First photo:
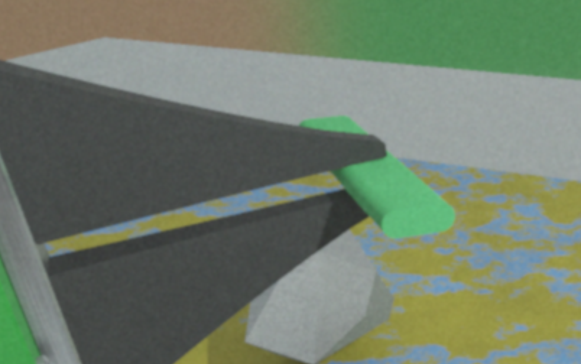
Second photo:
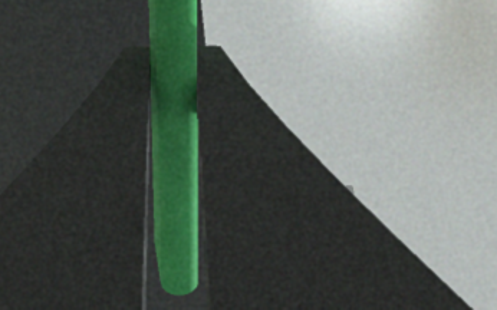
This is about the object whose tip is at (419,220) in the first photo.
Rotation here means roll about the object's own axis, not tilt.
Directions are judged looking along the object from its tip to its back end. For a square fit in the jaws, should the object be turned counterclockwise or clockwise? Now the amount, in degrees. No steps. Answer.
Counterclockwise, 6.7°

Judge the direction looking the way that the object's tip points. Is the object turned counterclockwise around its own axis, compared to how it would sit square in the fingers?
Yes

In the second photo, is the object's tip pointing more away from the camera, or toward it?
Away

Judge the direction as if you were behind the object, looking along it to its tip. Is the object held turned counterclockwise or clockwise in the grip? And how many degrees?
Counterclockwise, 6.7°
